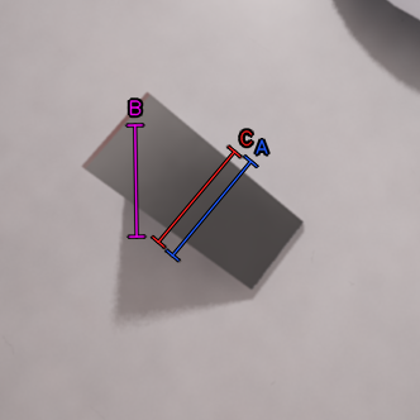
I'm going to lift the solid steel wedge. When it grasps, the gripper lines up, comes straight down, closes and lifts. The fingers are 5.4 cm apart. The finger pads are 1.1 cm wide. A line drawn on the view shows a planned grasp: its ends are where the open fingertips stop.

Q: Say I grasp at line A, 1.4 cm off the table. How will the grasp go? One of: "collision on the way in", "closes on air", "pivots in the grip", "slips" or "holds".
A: holds
